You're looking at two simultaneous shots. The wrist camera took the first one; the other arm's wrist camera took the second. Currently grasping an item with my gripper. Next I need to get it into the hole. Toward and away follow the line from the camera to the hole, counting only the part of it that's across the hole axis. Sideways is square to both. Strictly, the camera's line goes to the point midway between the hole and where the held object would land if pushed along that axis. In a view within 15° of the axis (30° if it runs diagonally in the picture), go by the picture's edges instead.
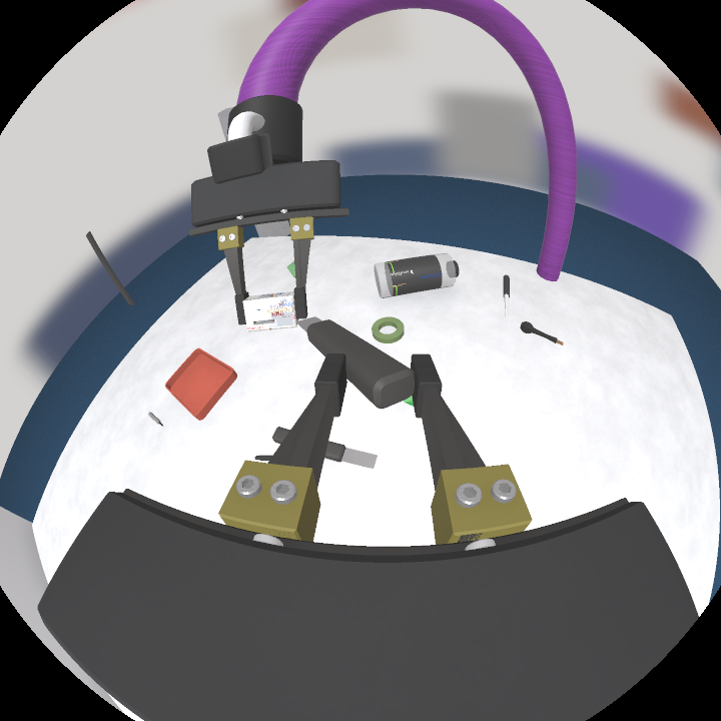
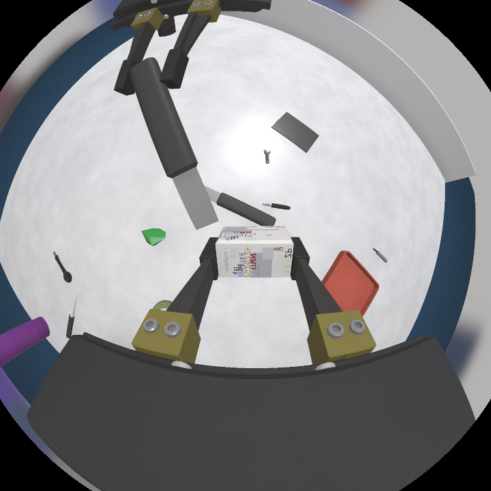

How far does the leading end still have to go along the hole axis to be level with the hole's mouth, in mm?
3 mm
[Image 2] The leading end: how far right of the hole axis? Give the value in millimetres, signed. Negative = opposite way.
-33
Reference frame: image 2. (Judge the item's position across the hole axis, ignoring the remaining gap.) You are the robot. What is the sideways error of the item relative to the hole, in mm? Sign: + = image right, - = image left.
-33 mm
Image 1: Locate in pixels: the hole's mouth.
(264, 322)
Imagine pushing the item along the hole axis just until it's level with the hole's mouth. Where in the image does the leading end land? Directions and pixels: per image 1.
(306, 318)
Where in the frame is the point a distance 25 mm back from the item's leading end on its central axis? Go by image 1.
(315, 327)
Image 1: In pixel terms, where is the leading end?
(305, 319)
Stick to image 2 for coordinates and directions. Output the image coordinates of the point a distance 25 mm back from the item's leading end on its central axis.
(190, 187)
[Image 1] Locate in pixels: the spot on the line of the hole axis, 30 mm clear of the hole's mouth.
(255, 335)
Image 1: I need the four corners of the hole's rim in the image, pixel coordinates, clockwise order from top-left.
(253, 321), (274, 319), (274, 323), (253, 325)
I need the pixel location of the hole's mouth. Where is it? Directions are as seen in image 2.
(262, 228)
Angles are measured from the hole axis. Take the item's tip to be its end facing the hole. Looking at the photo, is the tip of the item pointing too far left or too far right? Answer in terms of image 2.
It's pointing too far right.
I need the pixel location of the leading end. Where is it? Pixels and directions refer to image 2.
(207, 225)
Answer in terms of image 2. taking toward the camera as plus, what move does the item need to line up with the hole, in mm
+4 mm
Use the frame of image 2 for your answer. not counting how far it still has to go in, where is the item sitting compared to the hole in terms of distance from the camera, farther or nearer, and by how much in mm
farther, 4 mm
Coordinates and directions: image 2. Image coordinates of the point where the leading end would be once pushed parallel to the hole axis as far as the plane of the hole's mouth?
(207, 229)
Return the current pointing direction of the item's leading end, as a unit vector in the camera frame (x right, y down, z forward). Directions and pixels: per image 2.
[0.35, 0.85, 0.39]
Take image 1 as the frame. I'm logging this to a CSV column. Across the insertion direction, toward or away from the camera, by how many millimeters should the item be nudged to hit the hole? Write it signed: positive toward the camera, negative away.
-18
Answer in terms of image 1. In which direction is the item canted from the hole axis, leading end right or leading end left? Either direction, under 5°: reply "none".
Left
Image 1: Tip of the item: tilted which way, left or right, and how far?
16° to the left
